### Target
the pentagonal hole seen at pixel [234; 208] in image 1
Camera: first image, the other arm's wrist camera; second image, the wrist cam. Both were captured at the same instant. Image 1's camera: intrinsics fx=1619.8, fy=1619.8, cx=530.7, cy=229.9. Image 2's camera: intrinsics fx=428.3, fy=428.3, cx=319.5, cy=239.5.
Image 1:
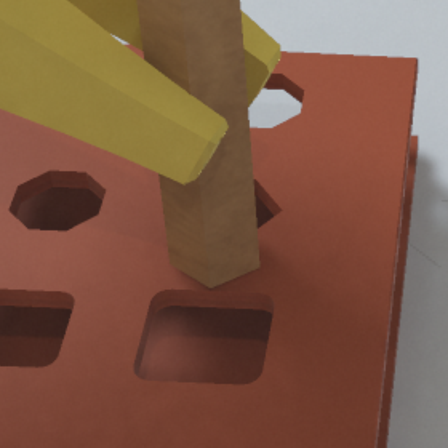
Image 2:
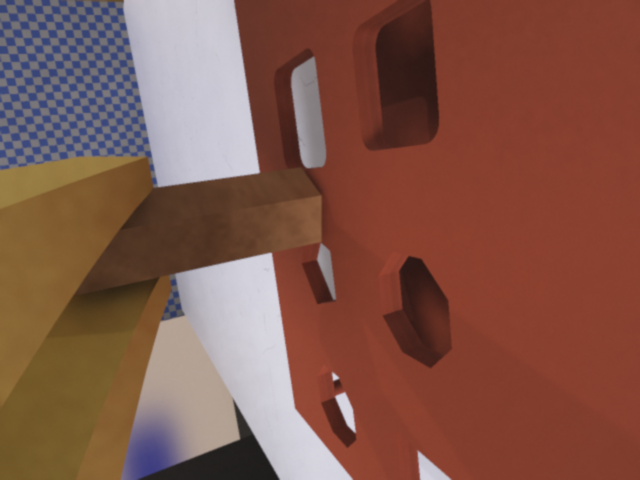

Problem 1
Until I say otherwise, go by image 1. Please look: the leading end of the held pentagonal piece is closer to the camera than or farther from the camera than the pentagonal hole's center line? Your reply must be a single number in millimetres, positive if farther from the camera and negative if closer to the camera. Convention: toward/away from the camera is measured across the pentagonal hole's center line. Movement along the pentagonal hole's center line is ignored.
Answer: -15
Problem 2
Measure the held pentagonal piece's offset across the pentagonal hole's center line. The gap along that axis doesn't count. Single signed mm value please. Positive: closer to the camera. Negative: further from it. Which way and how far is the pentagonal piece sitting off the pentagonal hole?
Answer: 15
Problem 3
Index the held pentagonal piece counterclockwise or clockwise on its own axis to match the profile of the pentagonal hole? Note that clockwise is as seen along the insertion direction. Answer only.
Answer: counterclockwise
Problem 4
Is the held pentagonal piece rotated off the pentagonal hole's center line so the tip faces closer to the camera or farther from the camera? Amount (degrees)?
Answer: 0.1° closer
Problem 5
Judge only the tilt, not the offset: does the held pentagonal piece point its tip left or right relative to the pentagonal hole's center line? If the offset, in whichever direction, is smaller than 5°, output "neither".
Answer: neither
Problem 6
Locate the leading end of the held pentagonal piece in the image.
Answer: [217, 255]
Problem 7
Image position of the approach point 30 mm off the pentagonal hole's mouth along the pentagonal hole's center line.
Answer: [222, 96]
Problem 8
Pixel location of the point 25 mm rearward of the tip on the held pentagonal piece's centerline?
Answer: [207, 162]
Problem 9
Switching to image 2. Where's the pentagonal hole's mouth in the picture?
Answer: [317, 270]
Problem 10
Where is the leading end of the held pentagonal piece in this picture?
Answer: [306, 207]
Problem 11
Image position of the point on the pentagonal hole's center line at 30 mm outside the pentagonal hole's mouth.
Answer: [195, 300]
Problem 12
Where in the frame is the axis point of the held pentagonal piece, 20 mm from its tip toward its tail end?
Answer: [223, 222]
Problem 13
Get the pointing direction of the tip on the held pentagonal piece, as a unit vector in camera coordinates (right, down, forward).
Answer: [0.90, -0.19, 0.40]
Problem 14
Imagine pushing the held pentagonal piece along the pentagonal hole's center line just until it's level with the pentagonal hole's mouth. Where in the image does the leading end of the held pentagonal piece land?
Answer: [311, 206]
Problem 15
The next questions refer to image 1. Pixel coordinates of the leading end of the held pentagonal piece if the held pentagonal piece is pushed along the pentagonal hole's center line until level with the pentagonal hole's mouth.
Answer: [217, 259]
